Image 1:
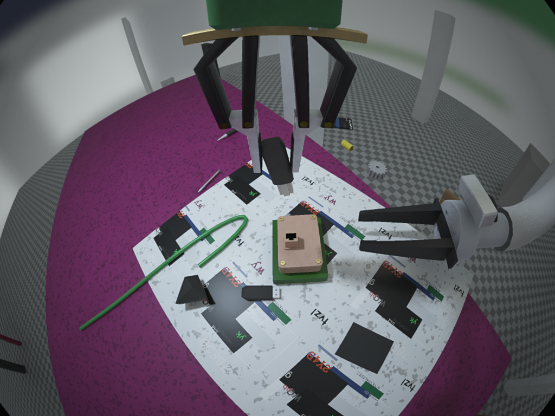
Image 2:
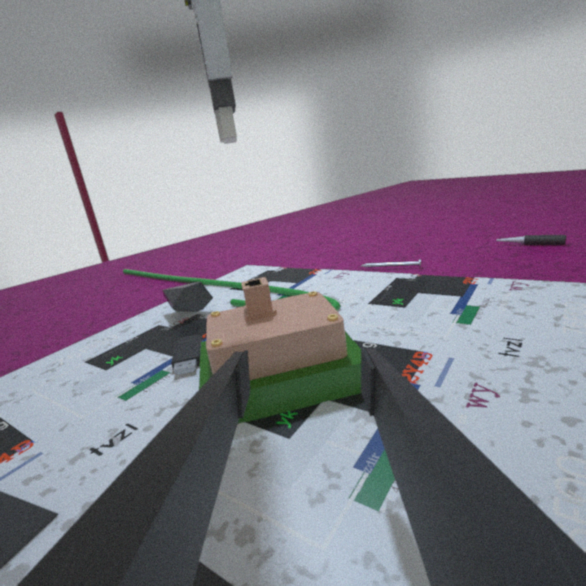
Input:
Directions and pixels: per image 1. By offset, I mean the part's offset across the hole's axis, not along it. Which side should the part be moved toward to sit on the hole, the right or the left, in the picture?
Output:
right
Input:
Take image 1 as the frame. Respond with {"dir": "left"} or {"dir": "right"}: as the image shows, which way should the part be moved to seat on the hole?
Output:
{"dir": "right"}
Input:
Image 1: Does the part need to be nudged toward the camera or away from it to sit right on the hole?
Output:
Toward it
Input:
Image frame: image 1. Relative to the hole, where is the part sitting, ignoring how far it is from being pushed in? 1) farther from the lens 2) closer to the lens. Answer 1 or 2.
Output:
1
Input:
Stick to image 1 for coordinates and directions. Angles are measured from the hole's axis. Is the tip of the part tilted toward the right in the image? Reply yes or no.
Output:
yes
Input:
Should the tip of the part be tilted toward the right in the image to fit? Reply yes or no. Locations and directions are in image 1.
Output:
no
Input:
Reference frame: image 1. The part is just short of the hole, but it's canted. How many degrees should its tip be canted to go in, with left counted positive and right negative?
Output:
+10°
